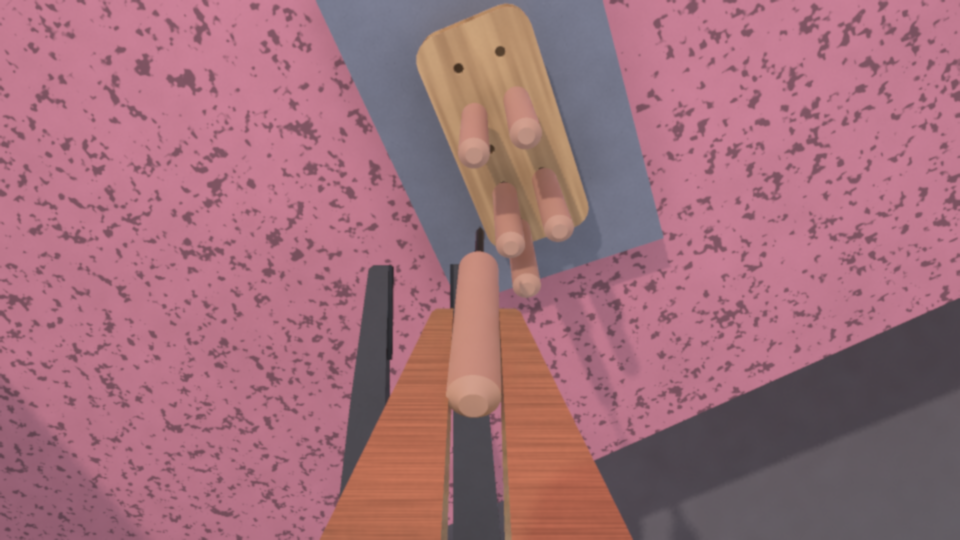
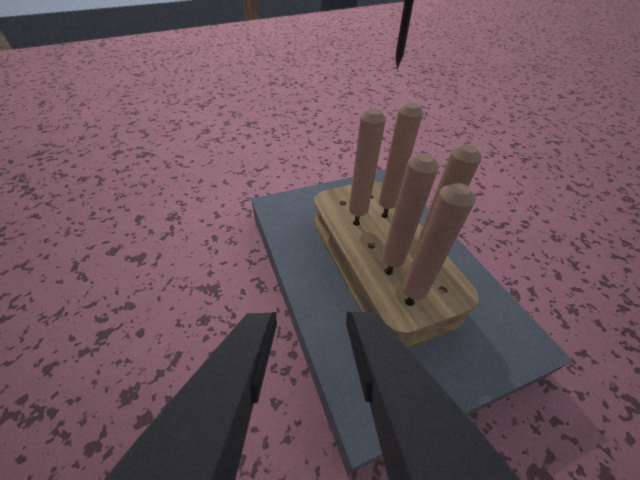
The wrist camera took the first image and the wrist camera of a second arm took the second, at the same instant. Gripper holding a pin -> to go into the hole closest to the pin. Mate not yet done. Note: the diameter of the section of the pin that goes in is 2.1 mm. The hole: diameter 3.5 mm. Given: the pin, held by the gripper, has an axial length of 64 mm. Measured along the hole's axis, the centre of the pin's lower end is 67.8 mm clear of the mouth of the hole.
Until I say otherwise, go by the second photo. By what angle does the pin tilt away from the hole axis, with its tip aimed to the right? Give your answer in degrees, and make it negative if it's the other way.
1.1
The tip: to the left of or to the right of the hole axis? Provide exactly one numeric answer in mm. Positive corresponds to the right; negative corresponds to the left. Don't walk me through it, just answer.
-3.7
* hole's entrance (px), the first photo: (489, 149)
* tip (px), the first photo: (480, 227)
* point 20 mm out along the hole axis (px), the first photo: (490, 167)
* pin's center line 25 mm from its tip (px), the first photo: (478, 276)
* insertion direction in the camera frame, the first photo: [0.00, -0.47, 0.88]
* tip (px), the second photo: (397, 68)
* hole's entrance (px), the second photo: (371, 245)
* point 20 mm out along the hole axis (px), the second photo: (379, 209)
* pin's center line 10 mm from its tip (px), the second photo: (405, 21)
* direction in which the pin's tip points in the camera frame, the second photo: [0.00, 0.67, 0.74]
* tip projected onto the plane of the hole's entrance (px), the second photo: (362, 244)
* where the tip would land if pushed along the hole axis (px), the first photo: (479, 147)
